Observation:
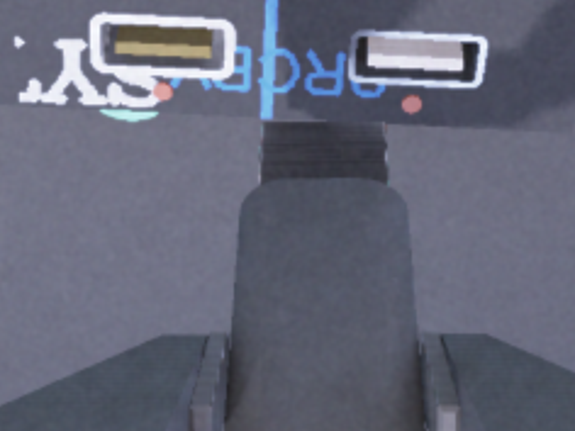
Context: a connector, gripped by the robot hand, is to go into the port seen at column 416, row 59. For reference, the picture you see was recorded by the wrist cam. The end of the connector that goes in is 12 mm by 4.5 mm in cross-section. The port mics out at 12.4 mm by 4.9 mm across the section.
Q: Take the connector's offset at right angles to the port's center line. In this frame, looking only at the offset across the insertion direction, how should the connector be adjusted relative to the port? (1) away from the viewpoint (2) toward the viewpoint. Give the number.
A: 2

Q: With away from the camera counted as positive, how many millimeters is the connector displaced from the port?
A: 3 mm

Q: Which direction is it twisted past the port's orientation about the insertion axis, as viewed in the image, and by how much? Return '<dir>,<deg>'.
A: counterclockwise,4

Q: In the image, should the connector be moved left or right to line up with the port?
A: Right
